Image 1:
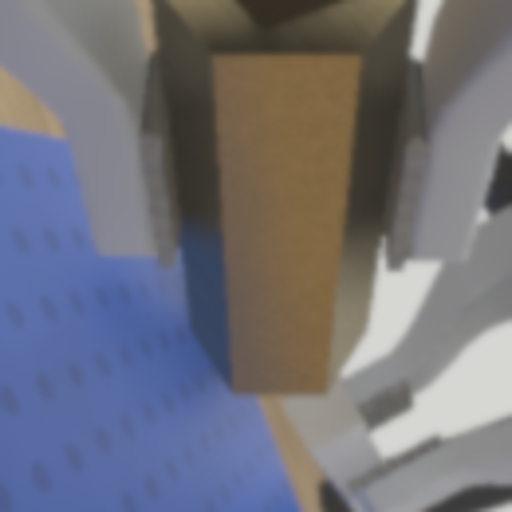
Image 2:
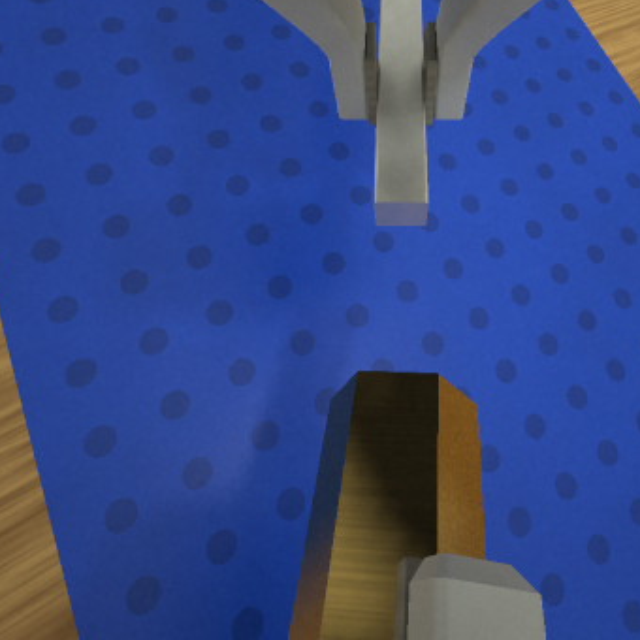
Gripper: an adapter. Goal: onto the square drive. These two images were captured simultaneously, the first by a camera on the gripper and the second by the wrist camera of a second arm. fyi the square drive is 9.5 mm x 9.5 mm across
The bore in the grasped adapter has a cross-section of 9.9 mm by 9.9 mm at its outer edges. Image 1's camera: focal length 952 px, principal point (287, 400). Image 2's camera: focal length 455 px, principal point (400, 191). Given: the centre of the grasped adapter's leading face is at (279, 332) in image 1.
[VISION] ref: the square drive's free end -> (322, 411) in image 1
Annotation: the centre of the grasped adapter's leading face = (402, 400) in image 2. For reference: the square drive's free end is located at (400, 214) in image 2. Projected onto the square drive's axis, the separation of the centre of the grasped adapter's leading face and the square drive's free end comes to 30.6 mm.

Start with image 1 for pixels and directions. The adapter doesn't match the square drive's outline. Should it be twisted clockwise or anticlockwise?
clockwise
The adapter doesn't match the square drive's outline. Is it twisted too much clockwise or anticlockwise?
anticlockwise
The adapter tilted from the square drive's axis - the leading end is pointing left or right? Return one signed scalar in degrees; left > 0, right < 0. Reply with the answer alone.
14
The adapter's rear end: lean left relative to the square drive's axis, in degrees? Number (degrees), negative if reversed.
-14
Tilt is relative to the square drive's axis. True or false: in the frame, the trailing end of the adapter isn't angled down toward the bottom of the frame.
True
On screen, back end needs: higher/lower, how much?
Lower, 11°
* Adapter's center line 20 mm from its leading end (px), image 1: (281, 220)
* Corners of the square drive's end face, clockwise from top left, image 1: (281, 401), (335, 371), (364, 421), (309, 453)
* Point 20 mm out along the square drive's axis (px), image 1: (292, 364)
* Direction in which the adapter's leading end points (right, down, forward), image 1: [-0.02, 0.51, 0.86]
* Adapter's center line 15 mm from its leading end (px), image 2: (395, 524)
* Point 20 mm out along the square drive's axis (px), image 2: (400, 327)
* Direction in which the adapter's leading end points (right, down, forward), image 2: [0.07, -0.68, 0.73]
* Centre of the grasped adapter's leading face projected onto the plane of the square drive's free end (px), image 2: (402, 213)
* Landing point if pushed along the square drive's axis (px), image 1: (327, 410)
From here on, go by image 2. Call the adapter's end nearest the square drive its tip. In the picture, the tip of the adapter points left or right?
right
